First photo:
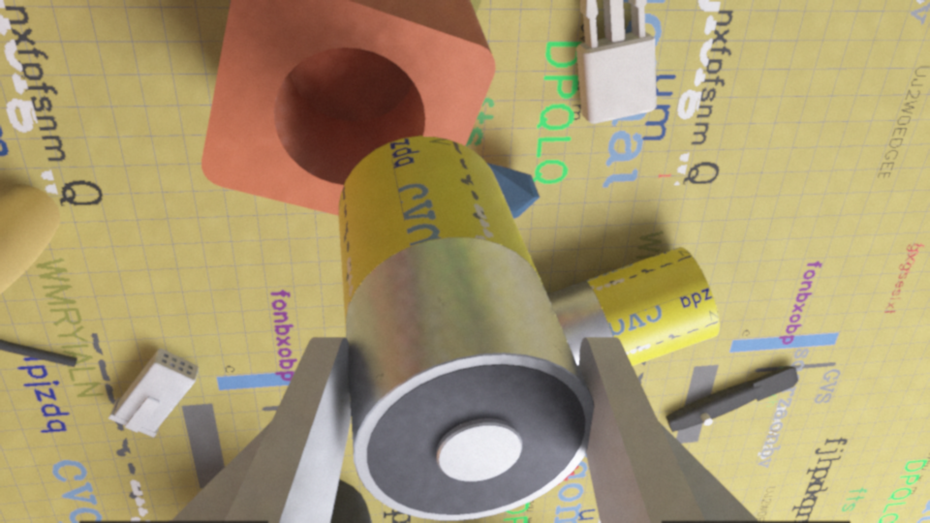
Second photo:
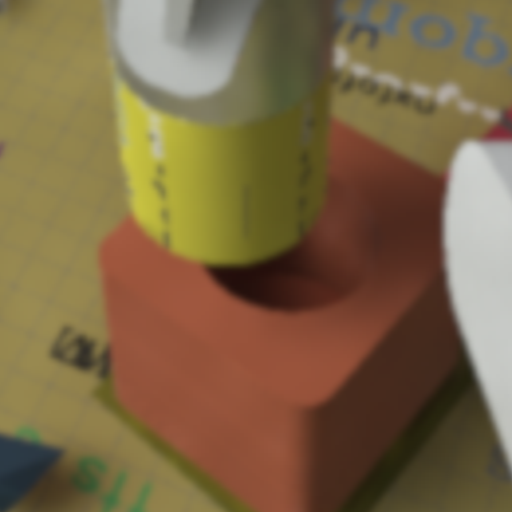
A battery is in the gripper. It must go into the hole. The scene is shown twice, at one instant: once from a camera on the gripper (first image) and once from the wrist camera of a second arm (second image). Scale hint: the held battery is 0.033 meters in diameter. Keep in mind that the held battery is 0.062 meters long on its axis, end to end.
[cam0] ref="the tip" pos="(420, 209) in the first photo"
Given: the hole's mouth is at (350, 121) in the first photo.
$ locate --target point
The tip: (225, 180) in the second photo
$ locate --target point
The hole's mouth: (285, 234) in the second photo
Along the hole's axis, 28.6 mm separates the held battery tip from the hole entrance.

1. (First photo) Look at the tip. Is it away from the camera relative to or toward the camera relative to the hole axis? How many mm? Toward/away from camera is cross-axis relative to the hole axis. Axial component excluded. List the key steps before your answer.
The first photo: tip at (420, 209), hole at (350, 121)
The second photo: tip at (225, 180), hole at (285, 234)
Let g be the gap along the axis, d the offset away from the first photo's camera, and s the offset to the right in the first photo
s ≈ 14.0 mm
In the first photo it looks 16.7 mm out along the axis: 0.43 g + 0.9 d - 0.09 s = 16.7
In the second photo it looks 8.4 mm out along the axis: 0.61 g + 0.22 d - 0.76 s = 8.4
Solving: g = 29.0 mm, d = 6.1 mm
=> away, 6.1 mm
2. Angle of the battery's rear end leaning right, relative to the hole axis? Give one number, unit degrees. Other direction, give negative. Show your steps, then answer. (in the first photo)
Tip at (420, 209)
50 mm back along its center line: (463, 387)
If it were straight, that would be at (442, 393)
The difference has a component of 21.5 px right
At about 6.82 px/mm, that's 21.5 / 6.82 = 3.2 mm
Its rear end leans asin(3.2 / 50) = 4° that way, so its tip points left
=> 4
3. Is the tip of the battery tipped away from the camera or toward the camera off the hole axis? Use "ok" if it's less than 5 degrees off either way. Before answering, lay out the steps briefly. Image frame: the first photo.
If it were straight, the battery would be seen about 33° from end-on
It's seen about 32° from end-on
Its rear end leans 33 - 32 = 1° toward the camera, so its tip points away from the camera
=> ok
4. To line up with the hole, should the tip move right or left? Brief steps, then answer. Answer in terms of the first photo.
Tip at (420, 209), hole at (350, 121)
Gap along the axis ≈ 28.6 mm
Pushed straight in, it lands at (412, 144)
Its miss has a component of 60.8 px right
Scale that way ≈ 4.34 px/mm
Offset = 60.8 / 4.34 = 14.0 mm
=> left
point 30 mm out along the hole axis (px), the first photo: (348, 188)
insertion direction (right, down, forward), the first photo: [-0.11, -0.60, 0.80]
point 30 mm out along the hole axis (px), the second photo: (288, 125)
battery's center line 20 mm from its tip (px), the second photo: (223, 103)
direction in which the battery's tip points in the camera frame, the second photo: [0.10, 0.70, 0.71]
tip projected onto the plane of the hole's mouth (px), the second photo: (228, 283)
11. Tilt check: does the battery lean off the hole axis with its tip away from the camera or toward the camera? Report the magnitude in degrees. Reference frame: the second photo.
away, 4 degrees
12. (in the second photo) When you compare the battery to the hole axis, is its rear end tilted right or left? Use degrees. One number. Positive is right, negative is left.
0
